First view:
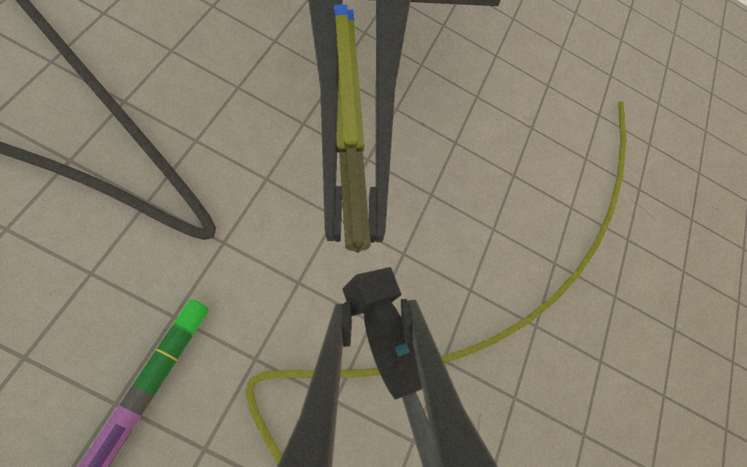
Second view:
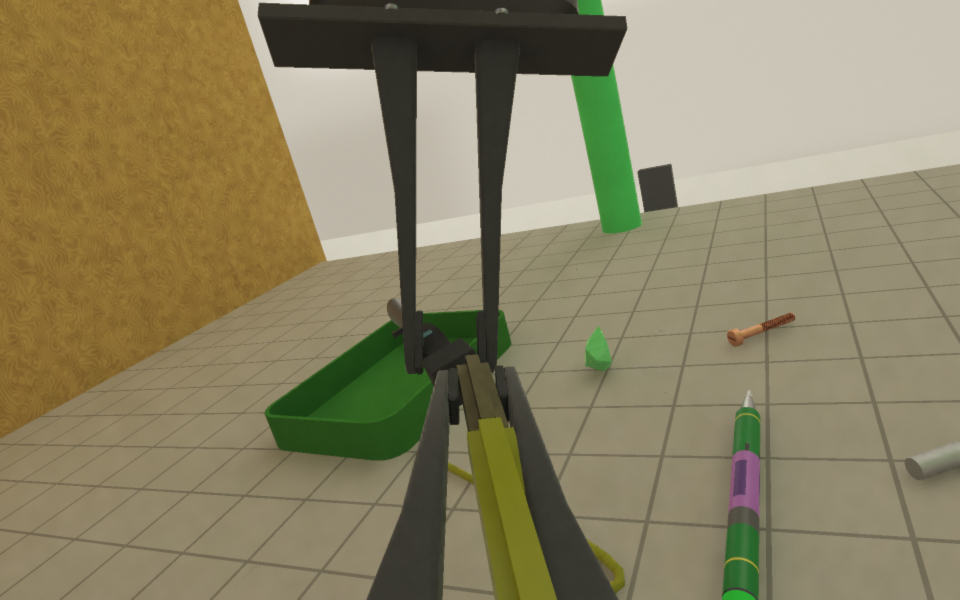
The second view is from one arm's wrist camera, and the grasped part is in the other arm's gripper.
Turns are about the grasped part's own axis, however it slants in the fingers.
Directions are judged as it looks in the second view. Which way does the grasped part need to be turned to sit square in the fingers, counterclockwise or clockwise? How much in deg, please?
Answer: 25.4 degrees clockwise

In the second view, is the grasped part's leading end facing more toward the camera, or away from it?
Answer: Toward
